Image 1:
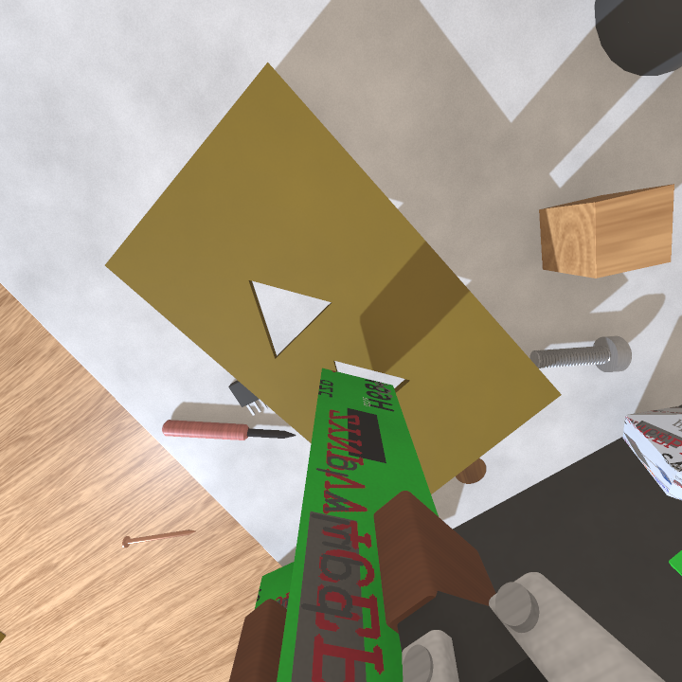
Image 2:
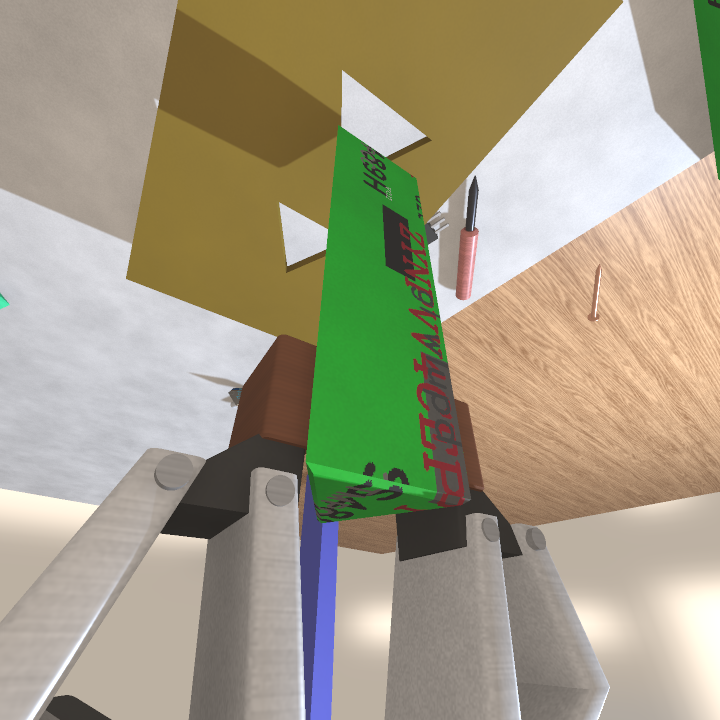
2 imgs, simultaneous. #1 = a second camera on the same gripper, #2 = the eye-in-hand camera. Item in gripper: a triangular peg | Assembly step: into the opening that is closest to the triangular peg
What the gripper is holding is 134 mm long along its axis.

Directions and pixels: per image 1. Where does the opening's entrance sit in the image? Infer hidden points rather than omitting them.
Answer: (365, 391)

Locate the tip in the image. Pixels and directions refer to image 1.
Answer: (352, 394)

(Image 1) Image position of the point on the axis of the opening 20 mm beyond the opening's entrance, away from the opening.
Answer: (368, 407)

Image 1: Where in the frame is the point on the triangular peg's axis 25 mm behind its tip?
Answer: (353, 418)

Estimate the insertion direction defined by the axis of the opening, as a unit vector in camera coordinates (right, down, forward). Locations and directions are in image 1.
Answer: [0.00, -0.29, 0.96]

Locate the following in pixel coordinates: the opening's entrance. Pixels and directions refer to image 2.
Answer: (371, 136)

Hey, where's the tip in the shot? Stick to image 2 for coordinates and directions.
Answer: (364, 174)

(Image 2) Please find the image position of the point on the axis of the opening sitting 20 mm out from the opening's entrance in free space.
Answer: (372, 158)

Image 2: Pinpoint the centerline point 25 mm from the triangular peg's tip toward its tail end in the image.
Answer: (364, 207)

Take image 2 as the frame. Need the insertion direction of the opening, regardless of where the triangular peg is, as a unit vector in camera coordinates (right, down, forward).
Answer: [0.01, -0.80, 0.60]

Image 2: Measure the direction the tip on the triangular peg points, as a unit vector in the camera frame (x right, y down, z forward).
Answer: [0.01, -0.80, 0.60]

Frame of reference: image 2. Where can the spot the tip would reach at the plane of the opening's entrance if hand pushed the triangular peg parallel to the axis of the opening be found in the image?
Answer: (364, 158)

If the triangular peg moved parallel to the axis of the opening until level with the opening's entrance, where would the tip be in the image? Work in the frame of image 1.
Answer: (351, 383)

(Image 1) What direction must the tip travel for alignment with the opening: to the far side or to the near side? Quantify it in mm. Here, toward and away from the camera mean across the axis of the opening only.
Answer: 5.7 mm to the far side

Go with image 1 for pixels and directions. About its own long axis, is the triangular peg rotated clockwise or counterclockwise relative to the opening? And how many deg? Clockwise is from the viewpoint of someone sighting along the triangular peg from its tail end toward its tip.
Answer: 1° counterclockwise

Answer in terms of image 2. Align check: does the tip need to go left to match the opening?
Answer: no
